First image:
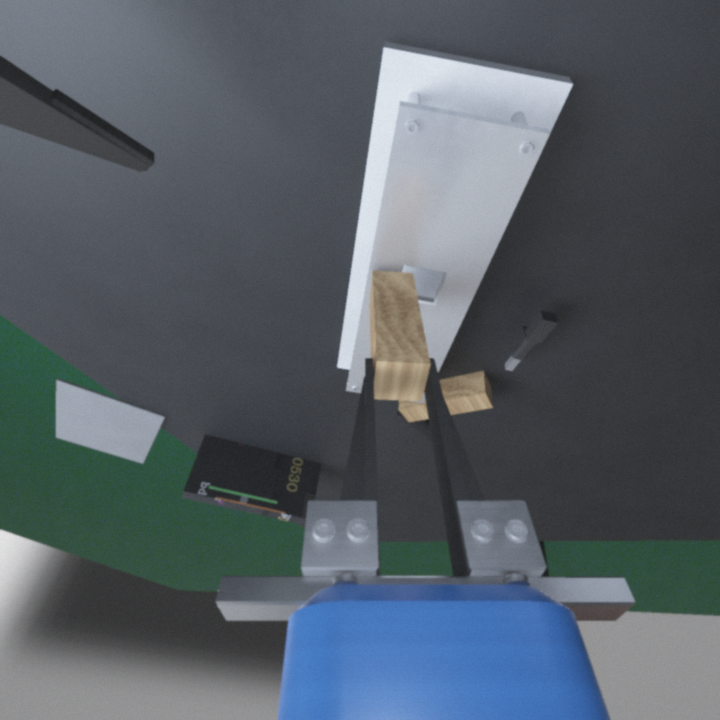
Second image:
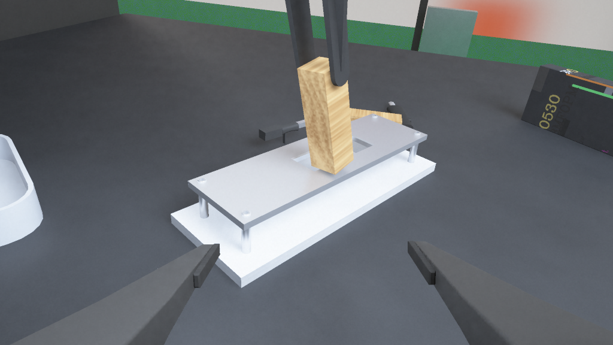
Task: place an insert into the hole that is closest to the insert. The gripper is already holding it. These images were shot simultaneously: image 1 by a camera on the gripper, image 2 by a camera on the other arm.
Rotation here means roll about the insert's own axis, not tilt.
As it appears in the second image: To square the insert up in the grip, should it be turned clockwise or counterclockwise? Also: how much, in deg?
counterclockwise, 4°
